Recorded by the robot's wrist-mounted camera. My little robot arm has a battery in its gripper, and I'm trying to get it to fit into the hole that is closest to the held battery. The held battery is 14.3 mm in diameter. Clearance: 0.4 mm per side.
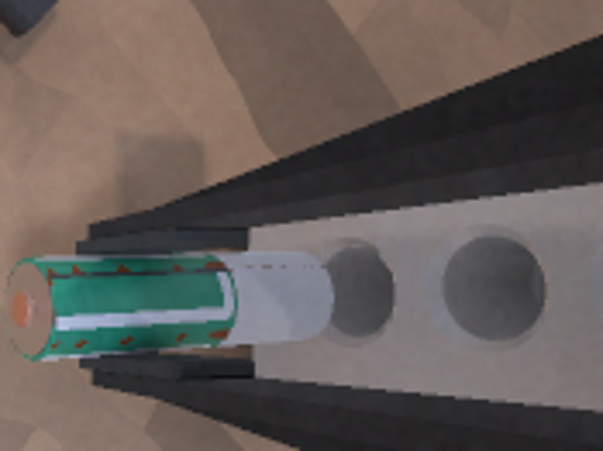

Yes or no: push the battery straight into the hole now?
Yes. It's lined up and straight, so guide it straight in.
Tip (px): (299, 295)
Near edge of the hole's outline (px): (387, 290)
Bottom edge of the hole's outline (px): (351, 337)
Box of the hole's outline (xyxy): [311, 247, 387, 337]
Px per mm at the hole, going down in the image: 6.0
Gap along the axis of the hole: 11.0 mm
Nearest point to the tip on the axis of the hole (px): (297, 294)
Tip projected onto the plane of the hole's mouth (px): (349, 293)
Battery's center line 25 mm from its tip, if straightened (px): (173, 300)
